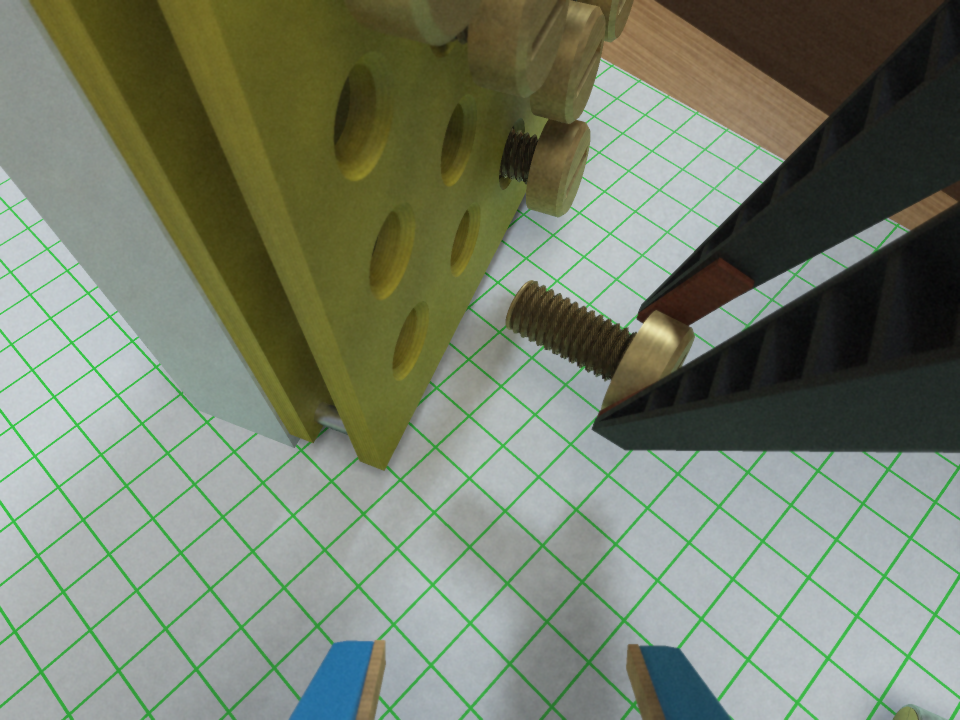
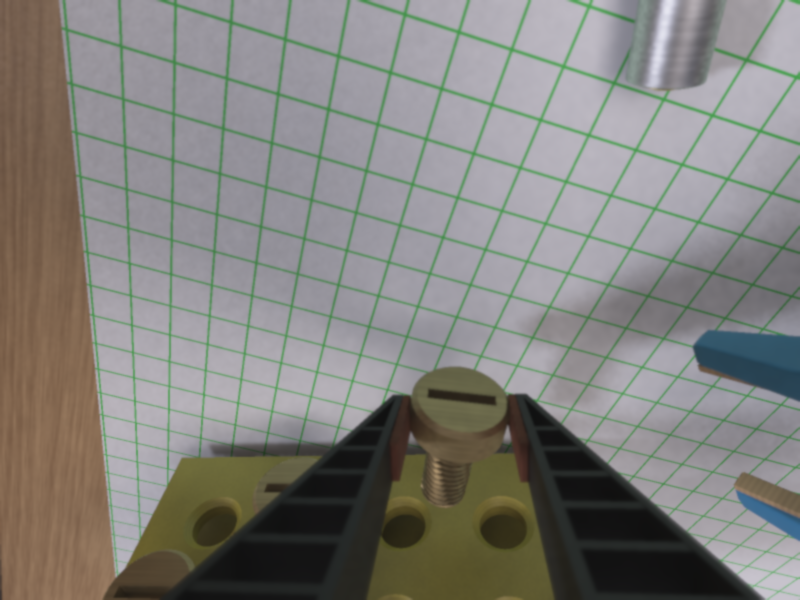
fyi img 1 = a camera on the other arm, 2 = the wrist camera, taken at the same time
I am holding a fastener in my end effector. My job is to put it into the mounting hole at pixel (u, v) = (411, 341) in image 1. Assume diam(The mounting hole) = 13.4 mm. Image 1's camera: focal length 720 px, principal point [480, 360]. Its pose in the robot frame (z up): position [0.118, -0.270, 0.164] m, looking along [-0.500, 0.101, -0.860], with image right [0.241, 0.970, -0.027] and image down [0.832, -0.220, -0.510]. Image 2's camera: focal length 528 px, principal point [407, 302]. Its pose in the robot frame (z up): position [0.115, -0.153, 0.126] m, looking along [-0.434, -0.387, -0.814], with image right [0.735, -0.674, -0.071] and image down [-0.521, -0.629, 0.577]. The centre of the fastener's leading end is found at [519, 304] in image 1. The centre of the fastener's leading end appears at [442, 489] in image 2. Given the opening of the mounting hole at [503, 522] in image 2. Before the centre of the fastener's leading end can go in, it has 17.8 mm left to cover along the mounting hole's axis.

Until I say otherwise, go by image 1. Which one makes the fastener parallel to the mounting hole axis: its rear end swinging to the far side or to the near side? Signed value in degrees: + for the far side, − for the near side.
6
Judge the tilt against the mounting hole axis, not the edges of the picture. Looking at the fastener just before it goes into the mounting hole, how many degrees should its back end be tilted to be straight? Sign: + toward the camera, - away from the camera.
-6°
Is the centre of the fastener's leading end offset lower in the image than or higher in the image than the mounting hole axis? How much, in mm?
14 mm higher
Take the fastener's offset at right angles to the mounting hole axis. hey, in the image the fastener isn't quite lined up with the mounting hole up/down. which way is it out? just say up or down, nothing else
up
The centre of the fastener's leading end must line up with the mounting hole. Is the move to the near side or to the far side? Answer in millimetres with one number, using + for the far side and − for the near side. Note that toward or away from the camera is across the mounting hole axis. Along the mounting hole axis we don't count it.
-7
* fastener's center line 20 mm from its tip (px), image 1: [603, 348]
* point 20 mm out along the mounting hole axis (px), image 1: [501, 372]
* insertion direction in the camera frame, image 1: [-0.92, -0.32, 0.22]
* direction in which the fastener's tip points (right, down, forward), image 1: [-0.83, -0.47, 0.30]
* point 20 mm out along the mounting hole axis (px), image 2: [502, 478]
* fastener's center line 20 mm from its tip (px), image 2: [453, 439]
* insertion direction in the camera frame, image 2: [0.11, 0.82, 0.57]
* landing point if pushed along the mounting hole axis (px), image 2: [447, 527]
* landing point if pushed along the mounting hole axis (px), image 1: [442, 279]
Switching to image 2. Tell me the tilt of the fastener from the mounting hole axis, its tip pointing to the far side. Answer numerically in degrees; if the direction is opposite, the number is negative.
0
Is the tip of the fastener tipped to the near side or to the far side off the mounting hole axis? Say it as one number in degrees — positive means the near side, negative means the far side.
0
